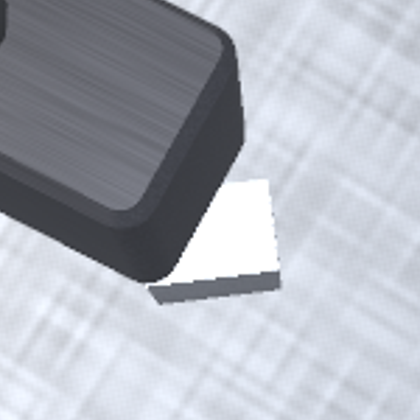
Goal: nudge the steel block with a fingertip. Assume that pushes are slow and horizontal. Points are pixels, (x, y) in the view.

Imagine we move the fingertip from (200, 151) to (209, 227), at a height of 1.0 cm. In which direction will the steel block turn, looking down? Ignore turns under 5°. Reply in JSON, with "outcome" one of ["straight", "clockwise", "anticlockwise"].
{"outcome": "straight"}
